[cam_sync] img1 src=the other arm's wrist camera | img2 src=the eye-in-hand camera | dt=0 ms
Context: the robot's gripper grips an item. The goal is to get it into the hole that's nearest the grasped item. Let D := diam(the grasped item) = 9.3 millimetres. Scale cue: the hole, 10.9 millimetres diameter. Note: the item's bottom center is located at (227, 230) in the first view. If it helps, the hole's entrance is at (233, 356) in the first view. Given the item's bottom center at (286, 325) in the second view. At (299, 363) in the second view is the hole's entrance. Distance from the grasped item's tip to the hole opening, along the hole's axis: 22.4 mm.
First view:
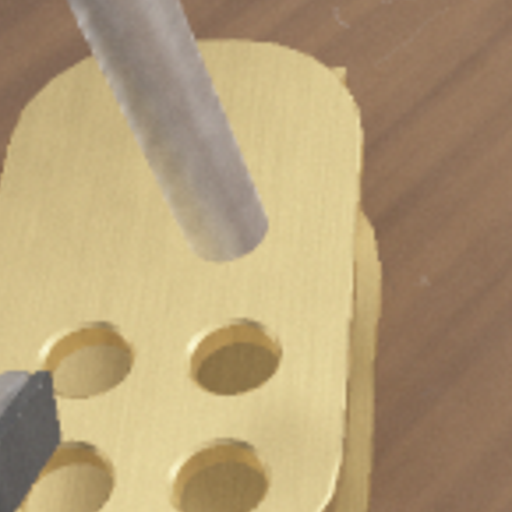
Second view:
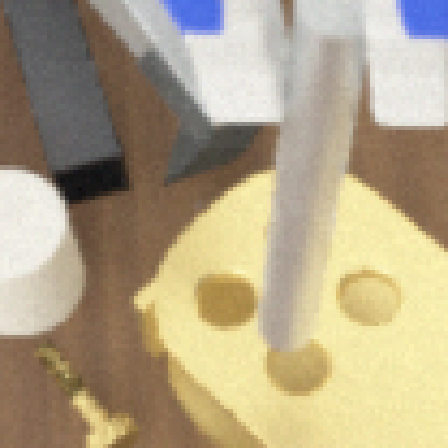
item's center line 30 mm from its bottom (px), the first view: (129, 13)
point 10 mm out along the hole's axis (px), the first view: (218, 305)
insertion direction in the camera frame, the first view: [0.01, 0.55, 0.84]
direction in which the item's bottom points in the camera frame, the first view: [0.13, 0.54, 0.83]
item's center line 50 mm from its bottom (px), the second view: (315, 136)
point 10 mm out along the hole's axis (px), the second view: (299, 341)
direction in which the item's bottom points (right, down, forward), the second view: [-0.18, 0.55, 0.81]
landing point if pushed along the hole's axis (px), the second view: (288, 378)
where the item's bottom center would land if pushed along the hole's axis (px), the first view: (259, 353)
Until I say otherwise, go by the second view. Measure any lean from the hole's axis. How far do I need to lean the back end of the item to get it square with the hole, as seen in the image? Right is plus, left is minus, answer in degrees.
-5°
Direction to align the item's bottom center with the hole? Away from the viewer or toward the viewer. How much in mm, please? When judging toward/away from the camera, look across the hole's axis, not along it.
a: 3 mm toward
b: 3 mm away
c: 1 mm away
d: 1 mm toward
b
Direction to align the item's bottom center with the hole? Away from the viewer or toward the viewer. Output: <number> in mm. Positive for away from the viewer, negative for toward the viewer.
3
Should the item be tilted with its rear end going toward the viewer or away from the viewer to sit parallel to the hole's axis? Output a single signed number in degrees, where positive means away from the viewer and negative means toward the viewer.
-5
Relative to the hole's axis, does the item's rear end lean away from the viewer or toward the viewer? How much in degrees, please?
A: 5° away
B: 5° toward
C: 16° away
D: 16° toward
A
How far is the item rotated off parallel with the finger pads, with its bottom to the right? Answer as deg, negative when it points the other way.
-9
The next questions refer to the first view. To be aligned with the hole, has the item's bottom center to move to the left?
yes
